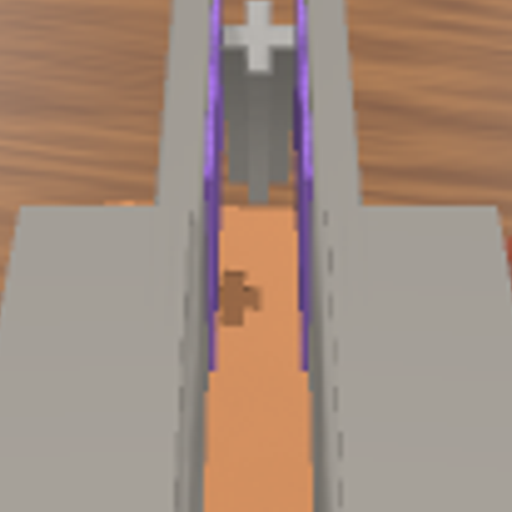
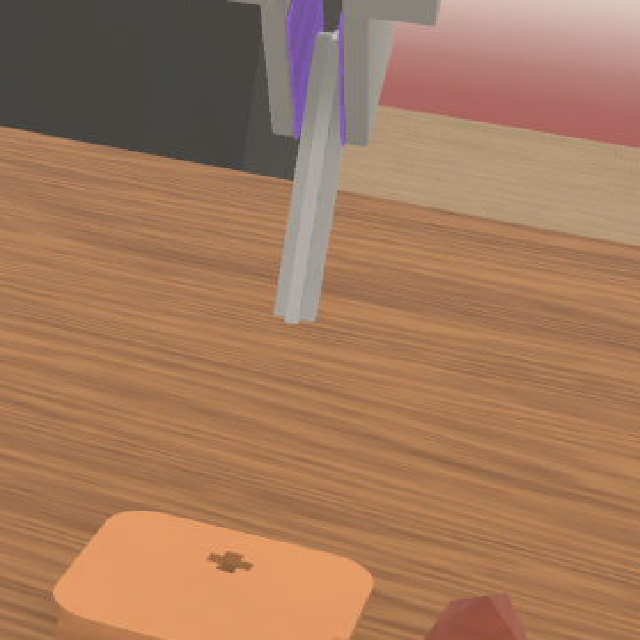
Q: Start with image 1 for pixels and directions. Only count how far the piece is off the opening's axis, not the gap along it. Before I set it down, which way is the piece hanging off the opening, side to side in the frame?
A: Right
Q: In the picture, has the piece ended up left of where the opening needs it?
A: No
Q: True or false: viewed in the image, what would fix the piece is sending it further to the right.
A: False
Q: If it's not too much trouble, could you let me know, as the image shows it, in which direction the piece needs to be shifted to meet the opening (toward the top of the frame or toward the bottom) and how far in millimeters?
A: Toward the bottom of the frame, 5.0 mm
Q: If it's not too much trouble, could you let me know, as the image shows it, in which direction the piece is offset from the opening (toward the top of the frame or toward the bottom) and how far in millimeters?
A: Toward the top of the frame, 5.0 mm
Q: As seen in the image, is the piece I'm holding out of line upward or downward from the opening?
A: upward
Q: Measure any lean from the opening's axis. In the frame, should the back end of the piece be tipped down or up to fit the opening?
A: up
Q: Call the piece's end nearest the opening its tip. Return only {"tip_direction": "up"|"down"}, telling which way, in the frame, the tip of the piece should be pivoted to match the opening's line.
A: {"tip_direction": "down"}
